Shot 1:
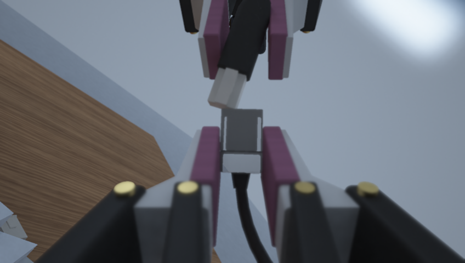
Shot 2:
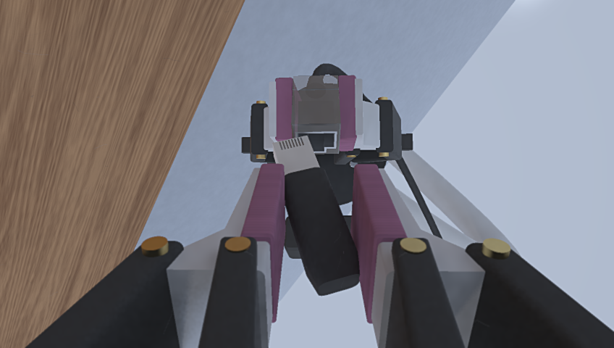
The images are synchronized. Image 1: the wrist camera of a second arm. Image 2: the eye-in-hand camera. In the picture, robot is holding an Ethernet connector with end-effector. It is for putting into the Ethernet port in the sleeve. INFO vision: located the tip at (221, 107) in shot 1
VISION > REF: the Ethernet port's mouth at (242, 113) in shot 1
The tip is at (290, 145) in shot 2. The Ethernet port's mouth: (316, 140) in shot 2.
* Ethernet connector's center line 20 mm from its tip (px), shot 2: (307, 193)
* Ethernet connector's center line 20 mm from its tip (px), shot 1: (237, 63)
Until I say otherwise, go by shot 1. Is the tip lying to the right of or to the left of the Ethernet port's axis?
left
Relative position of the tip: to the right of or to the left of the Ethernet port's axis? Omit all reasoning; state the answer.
left
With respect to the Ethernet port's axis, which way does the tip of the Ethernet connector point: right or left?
left
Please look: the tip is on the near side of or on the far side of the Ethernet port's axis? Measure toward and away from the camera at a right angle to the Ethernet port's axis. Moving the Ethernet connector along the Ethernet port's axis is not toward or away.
far side
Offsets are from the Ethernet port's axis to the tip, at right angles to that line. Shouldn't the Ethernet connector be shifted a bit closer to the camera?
Yes
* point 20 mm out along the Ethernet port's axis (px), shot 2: (316, 190)
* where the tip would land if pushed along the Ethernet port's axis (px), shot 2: (290, 140)
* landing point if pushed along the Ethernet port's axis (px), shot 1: (221, 112)
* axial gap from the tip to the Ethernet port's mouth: 2.3 mm
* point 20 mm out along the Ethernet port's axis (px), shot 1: (243, 66)
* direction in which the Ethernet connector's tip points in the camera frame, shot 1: [-0.32, 0.93, -0.16]
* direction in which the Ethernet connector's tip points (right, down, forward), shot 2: [-0.28, -0.76, 0.58]
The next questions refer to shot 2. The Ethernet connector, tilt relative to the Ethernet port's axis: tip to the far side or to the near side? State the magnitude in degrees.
2 degrees to the far side
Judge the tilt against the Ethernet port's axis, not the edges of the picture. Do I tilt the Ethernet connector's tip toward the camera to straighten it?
Yes.
